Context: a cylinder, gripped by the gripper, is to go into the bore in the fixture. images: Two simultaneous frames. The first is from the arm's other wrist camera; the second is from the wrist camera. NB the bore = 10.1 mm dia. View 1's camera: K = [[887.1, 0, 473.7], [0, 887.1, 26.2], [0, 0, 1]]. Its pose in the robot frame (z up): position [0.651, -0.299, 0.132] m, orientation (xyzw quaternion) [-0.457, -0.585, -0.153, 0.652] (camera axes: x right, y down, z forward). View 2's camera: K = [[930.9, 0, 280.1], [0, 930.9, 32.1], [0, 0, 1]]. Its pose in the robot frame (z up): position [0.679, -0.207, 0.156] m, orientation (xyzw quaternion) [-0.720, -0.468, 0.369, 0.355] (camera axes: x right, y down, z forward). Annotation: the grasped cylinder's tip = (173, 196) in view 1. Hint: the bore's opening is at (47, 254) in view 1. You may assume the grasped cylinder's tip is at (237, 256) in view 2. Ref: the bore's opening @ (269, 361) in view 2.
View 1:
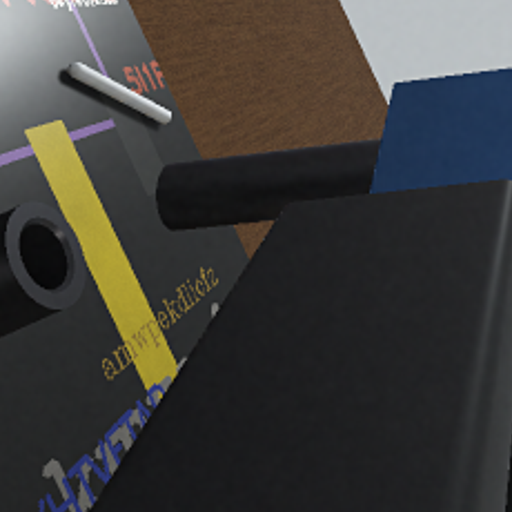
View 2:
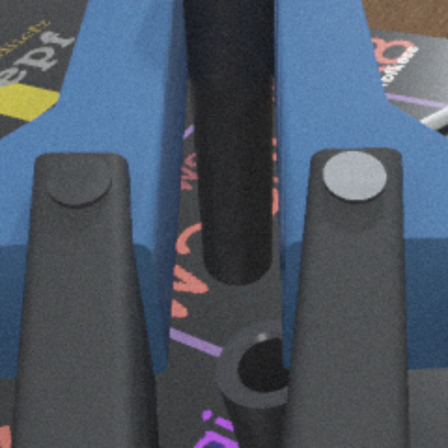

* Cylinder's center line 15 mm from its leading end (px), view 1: (271, 185)
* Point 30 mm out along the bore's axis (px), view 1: (226, 172)
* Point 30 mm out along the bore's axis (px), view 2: (223, 208)
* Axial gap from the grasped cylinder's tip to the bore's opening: 21.3 mm
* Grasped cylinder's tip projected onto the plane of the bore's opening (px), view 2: (269, 361)
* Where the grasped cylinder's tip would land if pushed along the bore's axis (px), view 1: (47, 254)
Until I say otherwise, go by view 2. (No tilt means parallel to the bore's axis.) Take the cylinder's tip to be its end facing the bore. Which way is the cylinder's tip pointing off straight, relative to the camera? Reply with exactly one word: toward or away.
away
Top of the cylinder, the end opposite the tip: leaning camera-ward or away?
Camera-ward
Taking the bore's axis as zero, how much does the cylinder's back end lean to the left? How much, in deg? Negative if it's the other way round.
-8.5
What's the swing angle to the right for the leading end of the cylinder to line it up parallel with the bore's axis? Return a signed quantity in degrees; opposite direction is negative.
8.5
